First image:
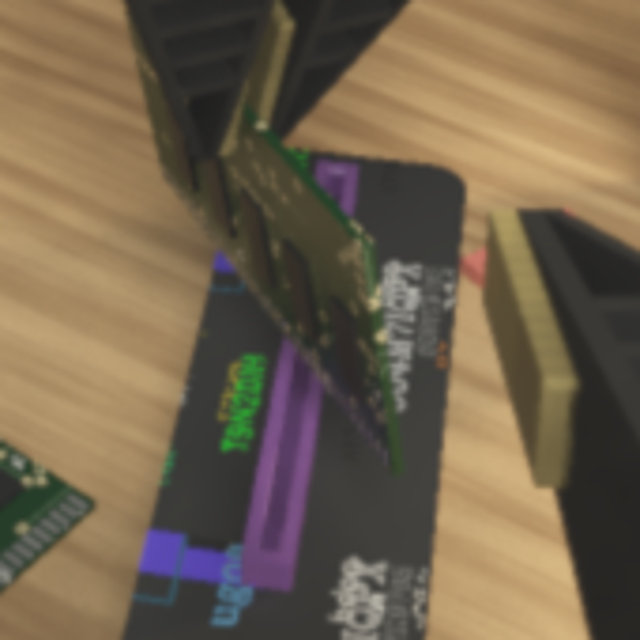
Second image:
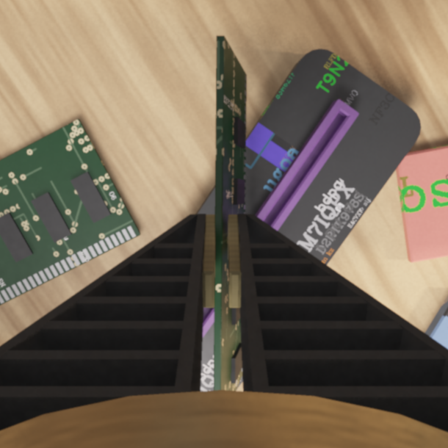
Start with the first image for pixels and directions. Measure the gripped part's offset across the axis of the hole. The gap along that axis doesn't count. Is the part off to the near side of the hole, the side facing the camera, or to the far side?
far
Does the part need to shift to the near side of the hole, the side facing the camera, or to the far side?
near
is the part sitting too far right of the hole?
no
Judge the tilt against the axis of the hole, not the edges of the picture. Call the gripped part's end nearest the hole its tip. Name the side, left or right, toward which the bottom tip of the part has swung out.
right
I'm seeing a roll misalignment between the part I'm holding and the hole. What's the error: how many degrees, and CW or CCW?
34° CCW
